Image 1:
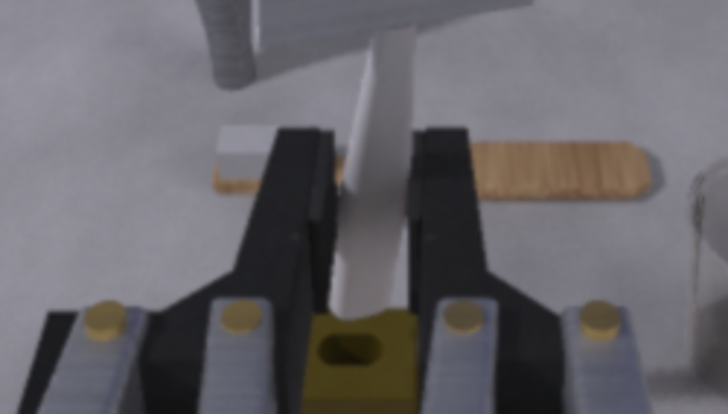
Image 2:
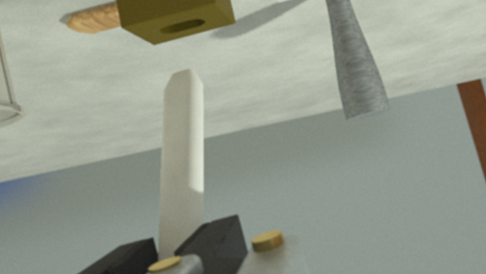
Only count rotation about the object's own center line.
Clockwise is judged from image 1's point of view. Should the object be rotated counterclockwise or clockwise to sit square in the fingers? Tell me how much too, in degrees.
Clockwise, 14°

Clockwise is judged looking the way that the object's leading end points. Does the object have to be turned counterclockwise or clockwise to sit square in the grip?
Clockwise

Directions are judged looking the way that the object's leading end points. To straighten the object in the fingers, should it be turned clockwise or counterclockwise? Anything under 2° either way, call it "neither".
Clockwise

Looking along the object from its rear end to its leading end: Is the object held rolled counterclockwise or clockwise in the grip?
Counterclockwise
